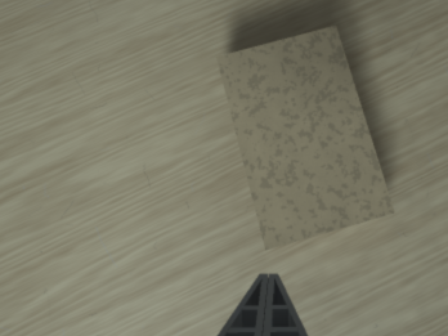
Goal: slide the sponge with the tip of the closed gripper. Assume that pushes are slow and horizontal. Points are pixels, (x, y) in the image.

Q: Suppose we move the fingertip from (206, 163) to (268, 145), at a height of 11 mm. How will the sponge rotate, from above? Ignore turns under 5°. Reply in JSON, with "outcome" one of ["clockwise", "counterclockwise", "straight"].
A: {"outcome": "straight"}
